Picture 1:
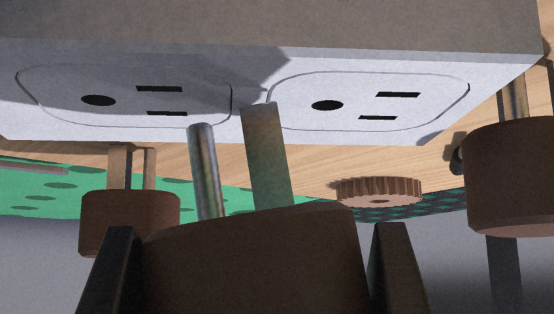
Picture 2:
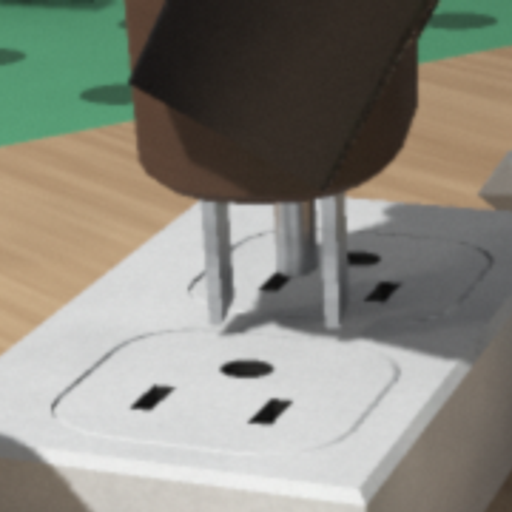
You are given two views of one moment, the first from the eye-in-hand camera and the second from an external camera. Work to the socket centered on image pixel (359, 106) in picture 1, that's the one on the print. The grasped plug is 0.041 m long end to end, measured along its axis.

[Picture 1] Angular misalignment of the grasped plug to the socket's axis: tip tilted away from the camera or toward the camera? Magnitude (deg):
toward, 2°
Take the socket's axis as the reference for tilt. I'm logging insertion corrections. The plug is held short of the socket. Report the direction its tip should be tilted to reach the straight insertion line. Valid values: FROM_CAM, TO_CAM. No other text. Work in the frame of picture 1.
FROM_CAM
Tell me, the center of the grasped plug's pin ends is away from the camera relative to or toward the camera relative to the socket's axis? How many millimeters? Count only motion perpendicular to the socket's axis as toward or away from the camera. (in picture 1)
toward, 2.0 mm
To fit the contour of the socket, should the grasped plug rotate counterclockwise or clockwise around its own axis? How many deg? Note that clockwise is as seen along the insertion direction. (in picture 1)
clockwise, 7°
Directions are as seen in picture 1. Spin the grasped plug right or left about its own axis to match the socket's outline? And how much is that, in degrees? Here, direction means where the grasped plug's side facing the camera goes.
right, 7°
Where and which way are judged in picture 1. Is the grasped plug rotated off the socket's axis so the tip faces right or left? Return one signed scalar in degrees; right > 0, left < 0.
-9
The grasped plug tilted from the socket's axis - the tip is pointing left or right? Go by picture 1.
left
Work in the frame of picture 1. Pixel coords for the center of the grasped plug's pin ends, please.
(231, 120)
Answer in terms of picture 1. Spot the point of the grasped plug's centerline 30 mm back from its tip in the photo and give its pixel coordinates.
(258, 292)
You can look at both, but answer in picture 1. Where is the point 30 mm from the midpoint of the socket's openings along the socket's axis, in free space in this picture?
(367, 277)
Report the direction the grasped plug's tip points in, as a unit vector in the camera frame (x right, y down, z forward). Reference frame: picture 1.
[-0.16, -0.96, 0.21]
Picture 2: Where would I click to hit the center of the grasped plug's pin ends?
(288, 294)
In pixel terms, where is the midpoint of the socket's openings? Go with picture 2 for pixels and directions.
(228, 387)
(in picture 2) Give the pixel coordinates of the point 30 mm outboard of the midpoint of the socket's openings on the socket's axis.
(228, 95)
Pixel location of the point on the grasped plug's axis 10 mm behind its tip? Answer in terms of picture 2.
(284, 210)
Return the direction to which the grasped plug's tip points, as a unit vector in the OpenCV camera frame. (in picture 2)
[0.11, 0.81, 0.58]
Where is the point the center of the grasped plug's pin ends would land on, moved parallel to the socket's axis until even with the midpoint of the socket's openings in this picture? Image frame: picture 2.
(287, 317)
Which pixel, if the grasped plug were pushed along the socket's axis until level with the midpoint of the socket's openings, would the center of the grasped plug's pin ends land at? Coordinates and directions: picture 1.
(231, 105)
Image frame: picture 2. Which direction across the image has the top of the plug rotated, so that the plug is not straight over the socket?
Left
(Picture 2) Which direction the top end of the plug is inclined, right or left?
It is inclined to the left.
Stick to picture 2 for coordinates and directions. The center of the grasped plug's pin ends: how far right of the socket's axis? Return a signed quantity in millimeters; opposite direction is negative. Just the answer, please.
6.3
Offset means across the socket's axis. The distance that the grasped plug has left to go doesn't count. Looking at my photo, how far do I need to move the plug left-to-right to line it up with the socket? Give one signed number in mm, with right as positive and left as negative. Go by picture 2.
-6.3 mm
